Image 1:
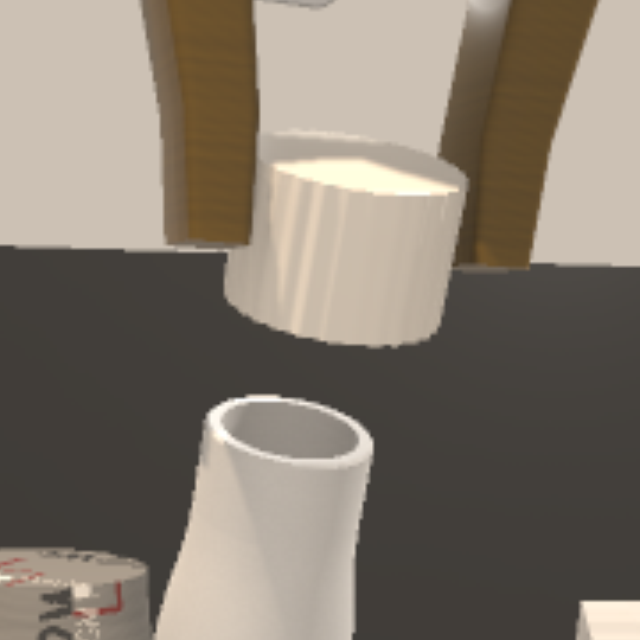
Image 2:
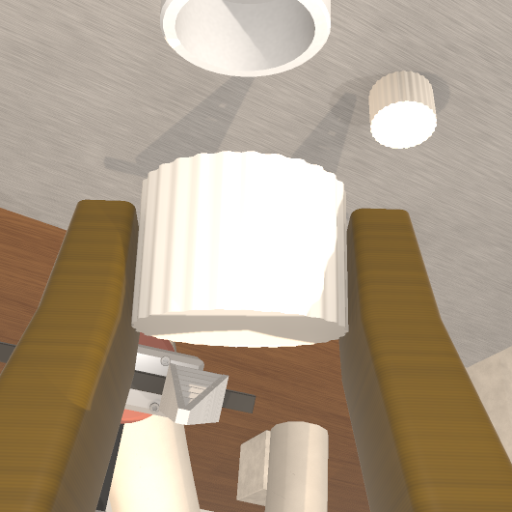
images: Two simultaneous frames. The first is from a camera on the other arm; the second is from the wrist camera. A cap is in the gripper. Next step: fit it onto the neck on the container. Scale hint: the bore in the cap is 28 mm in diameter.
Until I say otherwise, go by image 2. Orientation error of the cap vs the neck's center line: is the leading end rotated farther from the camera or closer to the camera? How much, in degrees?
0 degrees

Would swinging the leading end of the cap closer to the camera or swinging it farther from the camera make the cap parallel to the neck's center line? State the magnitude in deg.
0 degrees

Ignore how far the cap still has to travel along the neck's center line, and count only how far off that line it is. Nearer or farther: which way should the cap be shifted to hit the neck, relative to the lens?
Nearer

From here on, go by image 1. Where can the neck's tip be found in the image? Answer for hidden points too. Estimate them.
x=290, y=429

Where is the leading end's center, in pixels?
x=331, y=305

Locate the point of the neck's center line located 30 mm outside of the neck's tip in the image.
x=321, y=245

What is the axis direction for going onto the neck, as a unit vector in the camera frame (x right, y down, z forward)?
[-0.15, 0.91, 0.39]

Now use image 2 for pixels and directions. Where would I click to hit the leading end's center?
x=243, y=195

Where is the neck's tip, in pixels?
x=245, y=32

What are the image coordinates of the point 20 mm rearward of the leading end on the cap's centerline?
x=239, y=320

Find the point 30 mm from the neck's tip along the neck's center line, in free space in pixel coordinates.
x=239, y=213

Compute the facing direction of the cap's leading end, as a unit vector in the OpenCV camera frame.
[0.03, -0.96, 0.29]

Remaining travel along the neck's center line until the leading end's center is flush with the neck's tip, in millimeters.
24 mm

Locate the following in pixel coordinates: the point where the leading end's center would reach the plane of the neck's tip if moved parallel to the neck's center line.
x=247, y=63

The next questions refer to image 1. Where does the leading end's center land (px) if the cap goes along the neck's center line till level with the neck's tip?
x=305, y=453
